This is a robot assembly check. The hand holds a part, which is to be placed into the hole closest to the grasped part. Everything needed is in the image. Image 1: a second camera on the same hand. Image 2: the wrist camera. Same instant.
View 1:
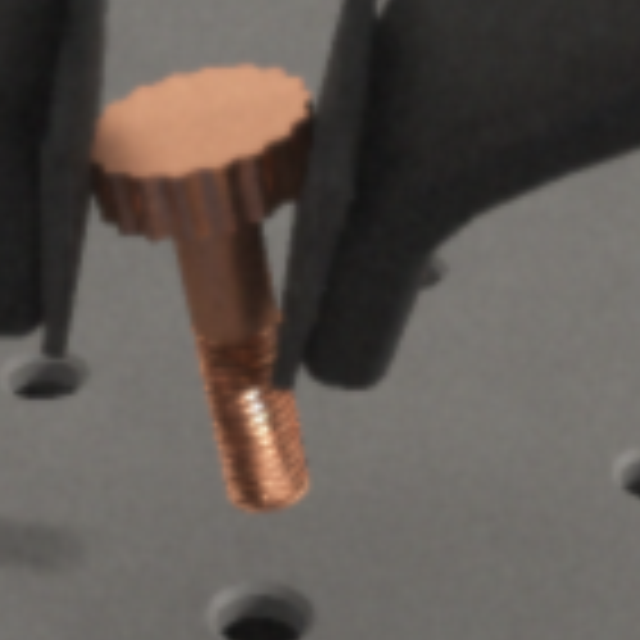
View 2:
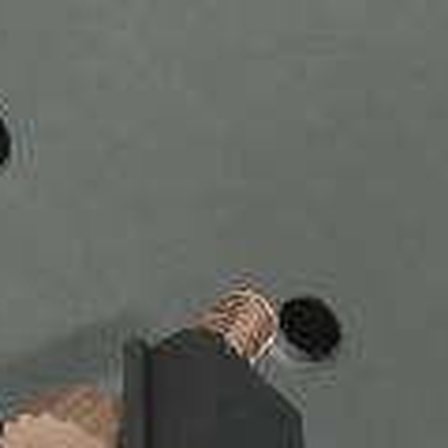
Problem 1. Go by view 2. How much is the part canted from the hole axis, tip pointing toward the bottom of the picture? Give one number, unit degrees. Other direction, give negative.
-7
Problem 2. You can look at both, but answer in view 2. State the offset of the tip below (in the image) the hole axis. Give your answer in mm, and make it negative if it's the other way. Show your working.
Tip at (249, 318), hole at (303, 333)
Gap along the axis ≈ 7.4 mm
Pushed straight in, it lands at (276, 285)
Its miss has a component of 41.7 px toward the top of the picture
Scale that way ≈ 9.98 px/mm
Offset = 41.7 / 9.98 = 4.2 mm
=> -4.2
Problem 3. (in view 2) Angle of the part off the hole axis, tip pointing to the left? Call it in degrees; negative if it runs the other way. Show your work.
Tip at (249, 318)
20 mm back along its center line: (126, 436)
If it were straight, that would be at (162, 420)
The difference has a component of 37.8 px to the left
At about 11.96 px/mm, that's 37.8 / 11.96 = 3.2 mm
Its back end leans asin(3.2 / 20) = 9° that way, so its tip points to the right
=> -9
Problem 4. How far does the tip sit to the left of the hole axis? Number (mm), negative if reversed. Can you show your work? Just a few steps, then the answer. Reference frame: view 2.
Tip at (249, 318), hole at (303, 333)
Gap along the axis ≈ 7.4 mm
Pushed straight in, it lands at (276, 285)
Its miss has a component of 32.0 px to the left
Scale that way ≈ 10.56 px/mm
Offset = 32.0 / 10.56 = 3.0 mm
=> 3.0
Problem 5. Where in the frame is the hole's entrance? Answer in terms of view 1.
(260, 615)
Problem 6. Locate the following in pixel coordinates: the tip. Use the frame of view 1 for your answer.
(269, 489)
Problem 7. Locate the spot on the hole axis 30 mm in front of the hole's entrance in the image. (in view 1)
(279, 238)
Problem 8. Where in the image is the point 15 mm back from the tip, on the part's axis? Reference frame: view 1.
(232, 307)
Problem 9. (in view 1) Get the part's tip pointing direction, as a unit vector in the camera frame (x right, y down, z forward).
[0.23, 0.72, 0.66]
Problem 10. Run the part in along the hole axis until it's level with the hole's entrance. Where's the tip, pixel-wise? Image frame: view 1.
(265, 571)
